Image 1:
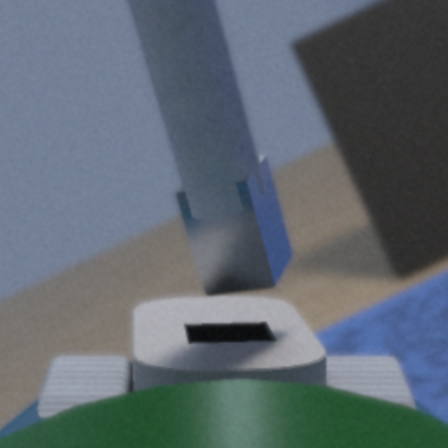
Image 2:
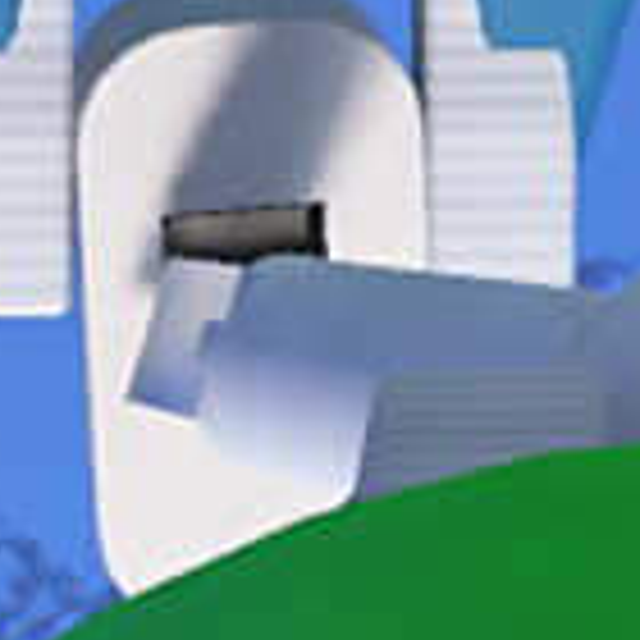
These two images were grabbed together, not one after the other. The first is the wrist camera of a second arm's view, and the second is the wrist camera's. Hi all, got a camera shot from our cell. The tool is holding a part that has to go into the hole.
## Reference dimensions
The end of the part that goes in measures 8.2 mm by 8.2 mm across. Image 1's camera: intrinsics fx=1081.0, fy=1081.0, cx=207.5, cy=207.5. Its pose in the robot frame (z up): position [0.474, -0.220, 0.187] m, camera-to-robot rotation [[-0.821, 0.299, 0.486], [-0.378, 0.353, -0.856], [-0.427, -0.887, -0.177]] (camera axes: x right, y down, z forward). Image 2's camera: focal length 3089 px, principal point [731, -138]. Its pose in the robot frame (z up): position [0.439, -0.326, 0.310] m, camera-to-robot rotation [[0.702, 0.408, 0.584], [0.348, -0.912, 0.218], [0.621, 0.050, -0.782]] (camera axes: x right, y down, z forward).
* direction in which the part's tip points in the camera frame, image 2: [-0.48, 0.07, 0.88]
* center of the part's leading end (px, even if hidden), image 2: [211, 348]

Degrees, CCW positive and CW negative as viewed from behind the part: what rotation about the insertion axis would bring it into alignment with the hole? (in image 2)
24°
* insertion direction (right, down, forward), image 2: [-0.24, -0.13, 0.96]
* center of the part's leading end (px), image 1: [250, 276]
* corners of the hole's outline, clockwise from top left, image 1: [186, 324], [264, 322], [274, 340], [190, 342]
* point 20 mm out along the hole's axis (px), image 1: [227, 152]
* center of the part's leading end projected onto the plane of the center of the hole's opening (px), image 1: [251, 328]
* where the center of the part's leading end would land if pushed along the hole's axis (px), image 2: [203, 319]

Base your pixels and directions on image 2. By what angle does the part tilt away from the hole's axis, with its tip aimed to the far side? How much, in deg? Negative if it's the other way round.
7

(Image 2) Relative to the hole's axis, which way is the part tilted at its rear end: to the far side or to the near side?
near side
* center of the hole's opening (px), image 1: [229, 332]

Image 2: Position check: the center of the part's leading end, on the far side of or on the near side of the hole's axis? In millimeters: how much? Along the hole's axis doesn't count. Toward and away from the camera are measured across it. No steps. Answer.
far side, 1.0 mm

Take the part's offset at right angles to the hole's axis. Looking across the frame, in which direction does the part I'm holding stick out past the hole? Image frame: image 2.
To the left.
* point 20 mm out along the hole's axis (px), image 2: [280, 390]
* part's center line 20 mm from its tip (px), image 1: [203, 108]
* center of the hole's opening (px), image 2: [247, 287]

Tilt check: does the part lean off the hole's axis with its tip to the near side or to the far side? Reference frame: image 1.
far side
